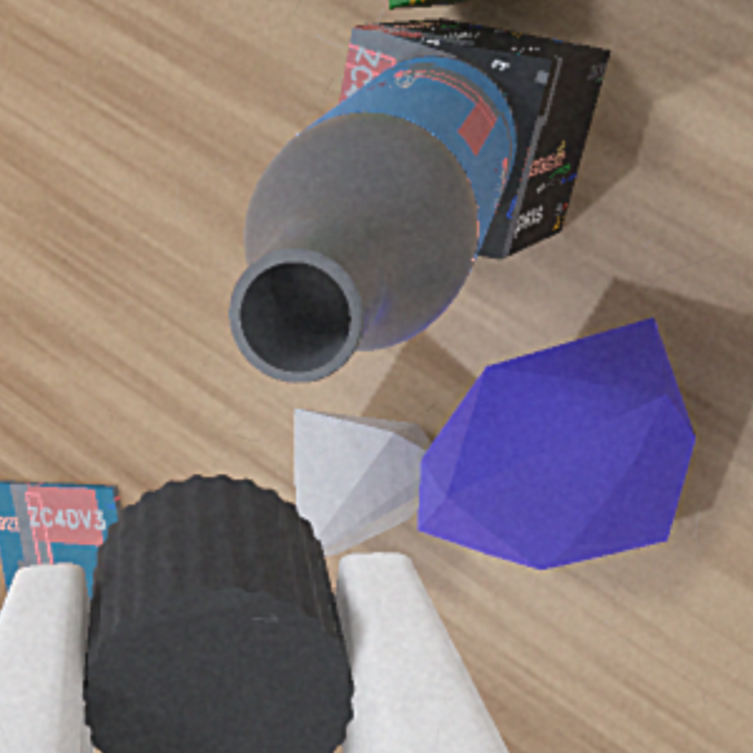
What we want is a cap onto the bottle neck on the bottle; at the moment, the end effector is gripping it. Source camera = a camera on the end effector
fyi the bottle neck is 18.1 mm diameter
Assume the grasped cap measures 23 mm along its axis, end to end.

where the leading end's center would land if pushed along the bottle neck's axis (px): [310, 413]
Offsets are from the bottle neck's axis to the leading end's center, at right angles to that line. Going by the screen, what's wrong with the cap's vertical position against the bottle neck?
It's low
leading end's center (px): [209, 580]
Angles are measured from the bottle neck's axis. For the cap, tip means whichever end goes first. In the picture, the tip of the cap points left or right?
left
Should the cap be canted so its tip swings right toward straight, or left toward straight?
Right
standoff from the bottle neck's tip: 51 mm
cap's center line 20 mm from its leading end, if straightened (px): [149, 679]
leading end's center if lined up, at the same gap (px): [184, 459]
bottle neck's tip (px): [294, 318]
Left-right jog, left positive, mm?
3 mm
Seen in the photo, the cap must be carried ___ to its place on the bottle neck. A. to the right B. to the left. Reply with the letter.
B
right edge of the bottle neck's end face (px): [363, 324]
